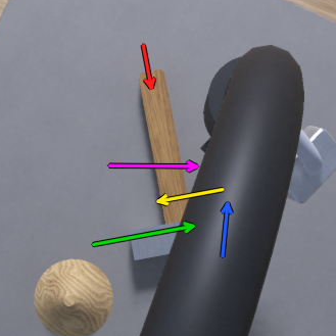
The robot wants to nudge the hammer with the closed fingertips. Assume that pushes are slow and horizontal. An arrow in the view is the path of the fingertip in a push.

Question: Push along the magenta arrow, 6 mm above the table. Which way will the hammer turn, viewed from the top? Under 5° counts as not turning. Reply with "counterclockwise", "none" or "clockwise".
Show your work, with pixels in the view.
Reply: The push goes from [109, 165] to [196, 166].
In the view, it goes mostly right.
The center of mass is at [176, 229].
The push's line passes above the center of mass.
Pushing right, above the center of mass, turns it clockwise.
Answer: clockwise
